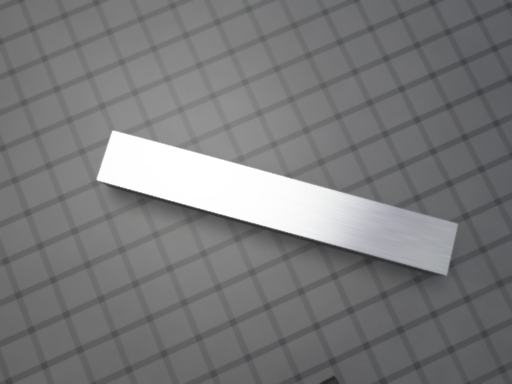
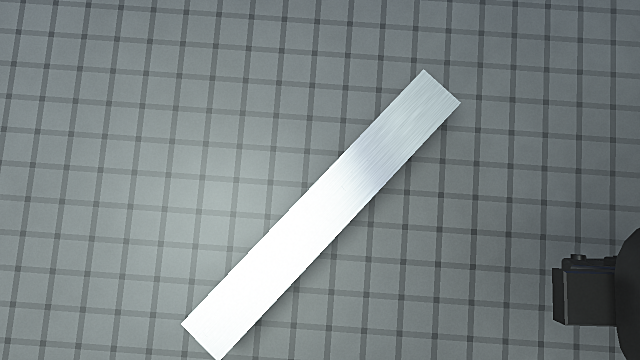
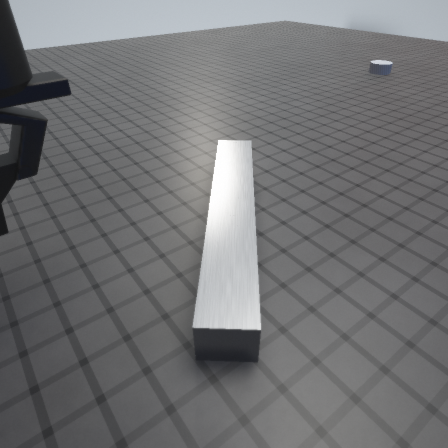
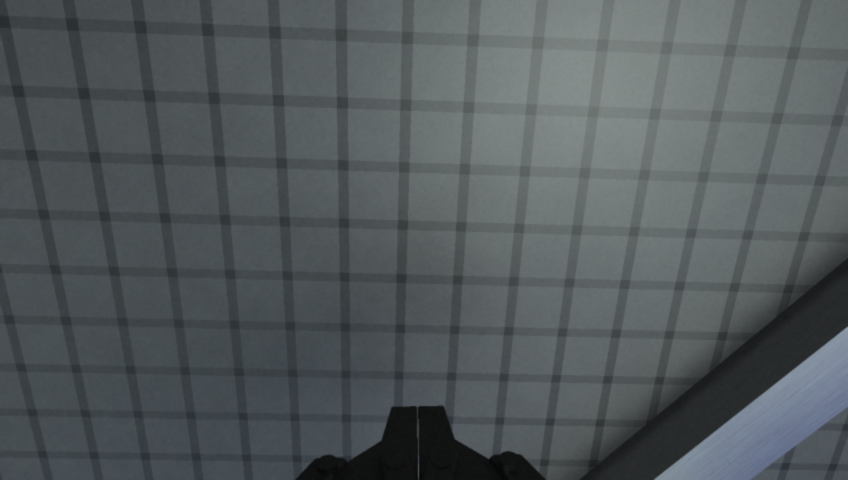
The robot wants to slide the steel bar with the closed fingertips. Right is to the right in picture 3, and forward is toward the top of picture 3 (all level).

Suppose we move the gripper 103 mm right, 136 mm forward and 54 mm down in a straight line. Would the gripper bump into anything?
Yes
